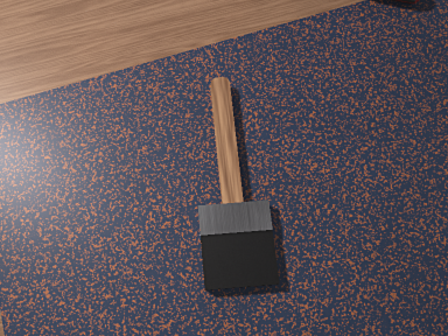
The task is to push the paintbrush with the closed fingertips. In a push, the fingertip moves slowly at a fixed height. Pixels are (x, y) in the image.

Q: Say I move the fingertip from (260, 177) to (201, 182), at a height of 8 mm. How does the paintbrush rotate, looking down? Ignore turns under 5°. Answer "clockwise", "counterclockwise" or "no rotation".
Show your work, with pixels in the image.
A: In the image, it goes mostly left.
The center of mass is at (232, 204).
The push's line passes above the center of mass.
Pushing left, above the center of mass, turns it counterclockwise.
Answer: counterclockwise
